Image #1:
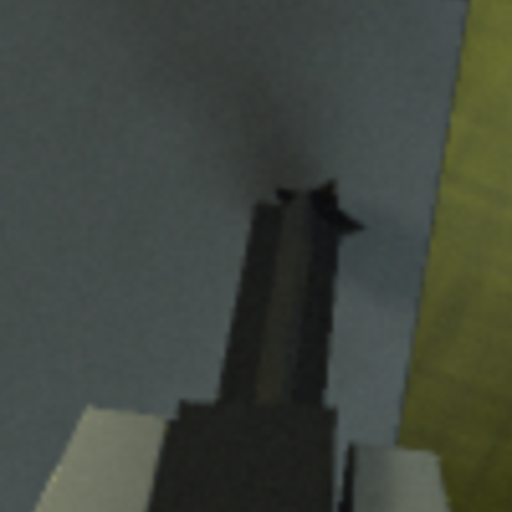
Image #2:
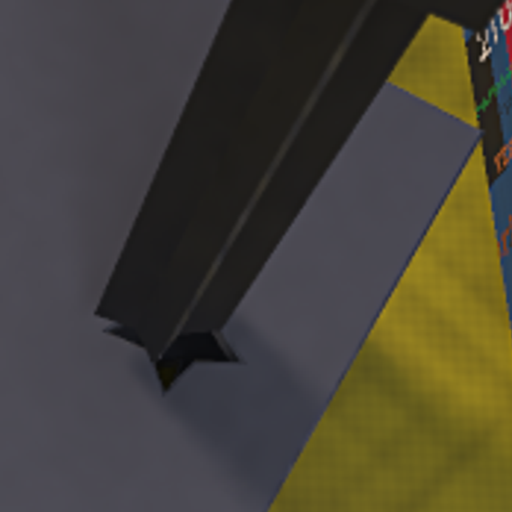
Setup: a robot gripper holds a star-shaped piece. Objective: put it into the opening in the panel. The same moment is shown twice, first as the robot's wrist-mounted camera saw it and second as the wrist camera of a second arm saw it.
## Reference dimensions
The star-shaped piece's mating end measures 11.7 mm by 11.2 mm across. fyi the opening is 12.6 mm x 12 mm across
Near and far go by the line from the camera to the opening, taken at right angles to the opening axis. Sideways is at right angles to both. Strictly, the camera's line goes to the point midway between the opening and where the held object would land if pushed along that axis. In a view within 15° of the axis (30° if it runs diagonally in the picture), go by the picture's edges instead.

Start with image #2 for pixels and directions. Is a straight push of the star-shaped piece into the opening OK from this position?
No. Turn the star-shaped piece 6 deg clockwise, as seen from its tail end. Shift the star-shaped piece 2.5 mm right. Then push it straight in.
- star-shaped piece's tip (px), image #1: [293, 228]
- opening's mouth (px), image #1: [313, 221]
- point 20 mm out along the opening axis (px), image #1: [306, 290]
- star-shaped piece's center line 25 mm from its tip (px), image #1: [280, 317]
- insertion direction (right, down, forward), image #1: [0.08, -0.40, 0.91]
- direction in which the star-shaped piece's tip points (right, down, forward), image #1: [0.08, -0.40, 0.91]
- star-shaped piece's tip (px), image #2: [159, 303]
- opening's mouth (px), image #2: [178, 325]
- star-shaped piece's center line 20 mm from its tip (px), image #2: [214, 200]
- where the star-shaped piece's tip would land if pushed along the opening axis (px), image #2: [153, 314]
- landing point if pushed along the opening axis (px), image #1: [294, 220]
